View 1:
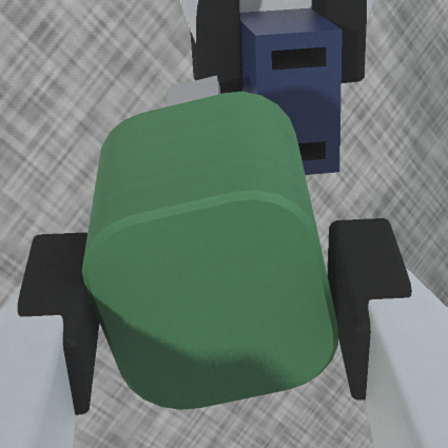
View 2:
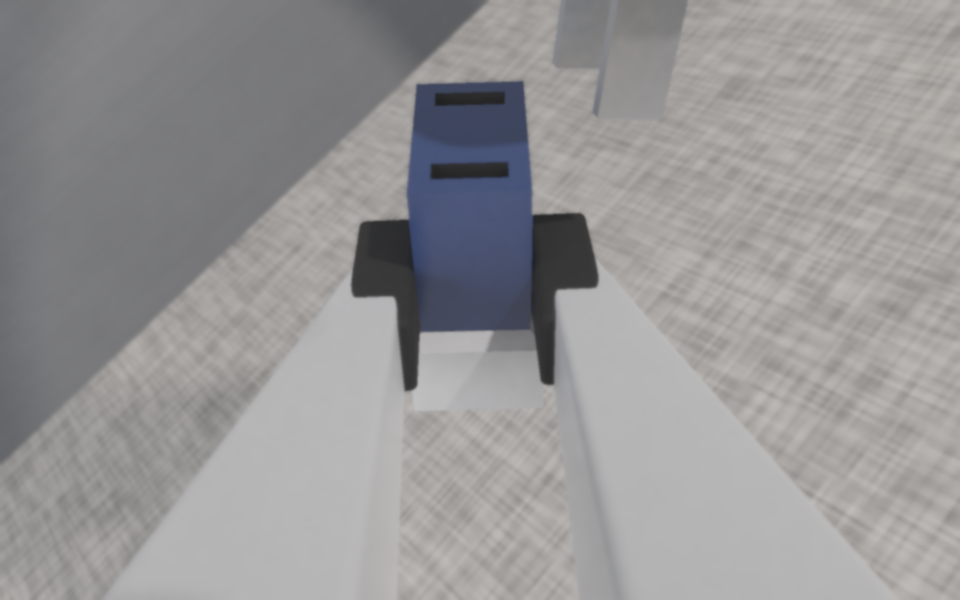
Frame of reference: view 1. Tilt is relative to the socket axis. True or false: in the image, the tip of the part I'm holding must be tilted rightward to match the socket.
False
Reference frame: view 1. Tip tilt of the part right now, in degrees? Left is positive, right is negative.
-6°
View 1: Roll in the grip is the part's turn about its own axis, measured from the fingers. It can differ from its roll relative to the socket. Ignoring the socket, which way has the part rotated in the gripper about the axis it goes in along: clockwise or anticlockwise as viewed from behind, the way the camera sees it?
anticlockwise
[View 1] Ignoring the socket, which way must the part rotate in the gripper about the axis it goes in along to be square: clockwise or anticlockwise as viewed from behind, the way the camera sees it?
clockwise
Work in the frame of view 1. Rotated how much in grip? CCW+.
+12°
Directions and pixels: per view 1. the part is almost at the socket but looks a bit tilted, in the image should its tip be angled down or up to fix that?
its tip should be angled down.
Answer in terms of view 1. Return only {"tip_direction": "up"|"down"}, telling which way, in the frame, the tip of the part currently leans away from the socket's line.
{"tip_direction": "up"}
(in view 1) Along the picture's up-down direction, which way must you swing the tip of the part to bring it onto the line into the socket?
Downward
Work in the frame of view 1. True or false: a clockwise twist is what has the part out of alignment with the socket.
False
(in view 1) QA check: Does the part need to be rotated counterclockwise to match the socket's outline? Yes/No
No
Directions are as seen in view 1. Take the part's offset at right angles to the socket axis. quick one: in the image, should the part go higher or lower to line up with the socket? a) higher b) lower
a
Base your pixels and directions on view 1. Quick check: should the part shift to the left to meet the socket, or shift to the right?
It should shift to the right.
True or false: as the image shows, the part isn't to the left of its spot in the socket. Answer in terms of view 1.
False
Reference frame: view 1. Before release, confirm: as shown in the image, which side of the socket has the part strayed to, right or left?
Left
